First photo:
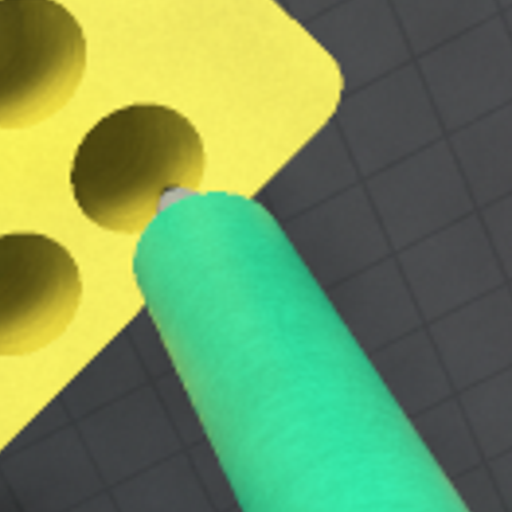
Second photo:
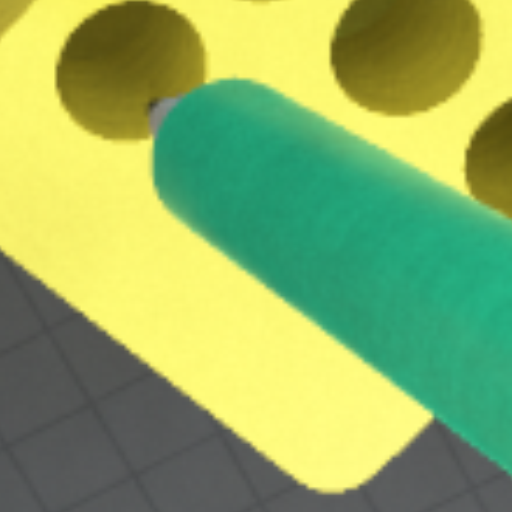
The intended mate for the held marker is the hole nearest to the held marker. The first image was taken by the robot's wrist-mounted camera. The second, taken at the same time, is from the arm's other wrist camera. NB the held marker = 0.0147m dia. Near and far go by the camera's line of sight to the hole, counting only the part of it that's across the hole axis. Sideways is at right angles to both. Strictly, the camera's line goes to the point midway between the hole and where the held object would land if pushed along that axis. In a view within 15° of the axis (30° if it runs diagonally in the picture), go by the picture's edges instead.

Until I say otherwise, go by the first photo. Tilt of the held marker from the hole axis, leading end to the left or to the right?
right
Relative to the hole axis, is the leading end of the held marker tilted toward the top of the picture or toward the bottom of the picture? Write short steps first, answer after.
Leading end at (169, 190)
50 mm back along its center line: (288, 402)
If it were straight, that would be at (383, 333)
The difference has a component of 72.9 px toward the bottom of the picture
At about 10.85 px/mm, that's 72.9 / 10.85 = 6.7 mm
Its tail end leans asin(6.7 / 50) = 8° that way, so its leading end points toward the top of the picture
Answer: up
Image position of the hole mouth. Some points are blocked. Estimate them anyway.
(137, 169)
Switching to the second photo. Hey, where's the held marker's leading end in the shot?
(153, 108)
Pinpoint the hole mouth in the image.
(131, 71)
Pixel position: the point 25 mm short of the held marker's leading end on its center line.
(258, 176)
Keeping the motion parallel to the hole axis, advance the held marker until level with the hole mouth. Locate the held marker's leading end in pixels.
(131, 71)
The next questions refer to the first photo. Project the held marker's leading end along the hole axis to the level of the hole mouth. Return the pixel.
(137, 169)
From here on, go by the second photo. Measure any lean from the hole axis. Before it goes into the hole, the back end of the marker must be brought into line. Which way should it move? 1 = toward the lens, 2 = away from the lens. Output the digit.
2
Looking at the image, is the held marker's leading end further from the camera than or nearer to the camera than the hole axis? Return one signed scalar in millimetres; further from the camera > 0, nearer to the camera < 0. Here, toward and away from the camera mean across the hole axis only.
0.0
